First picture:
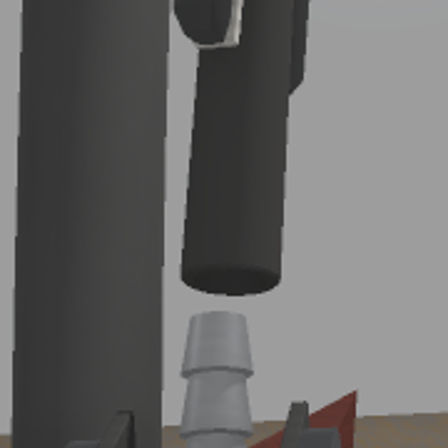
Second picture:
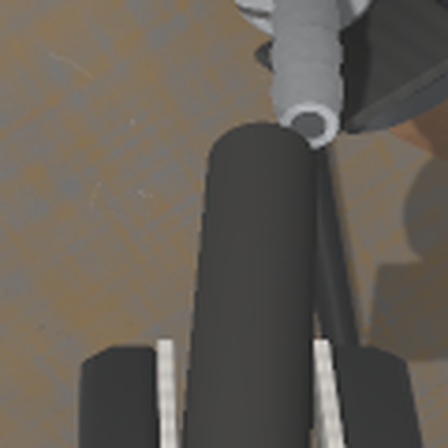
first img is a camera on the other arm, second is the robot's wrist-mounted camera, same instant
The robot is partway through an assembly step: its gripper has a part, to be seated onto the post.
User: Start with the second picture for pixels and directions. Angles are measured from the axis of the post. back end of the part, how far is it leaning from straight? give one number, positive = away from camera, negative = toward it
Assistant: -2.2°

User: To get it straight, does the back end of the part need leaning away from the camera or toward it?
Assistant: Away from the camera

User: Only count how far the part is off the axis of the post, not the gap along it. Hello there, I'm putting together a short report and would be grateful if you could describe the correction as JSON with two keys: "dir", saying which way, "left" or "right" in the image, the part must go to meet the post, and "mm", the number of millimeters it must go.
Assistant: {"dir": "right", "mm": 3.9}

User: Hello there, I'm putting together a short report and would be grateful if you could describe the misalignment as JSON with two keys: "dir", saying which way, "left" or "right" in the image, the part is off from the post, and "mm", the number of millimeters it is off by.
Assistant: {"dir": "left", "mm": 3.9}

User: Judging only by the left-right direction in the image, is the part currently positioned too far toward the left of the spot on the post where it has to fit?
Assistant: Yes

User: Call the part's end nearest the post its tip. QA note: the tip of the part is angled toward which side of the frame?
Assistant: Right

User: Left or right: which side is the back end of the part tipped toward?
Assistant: Left
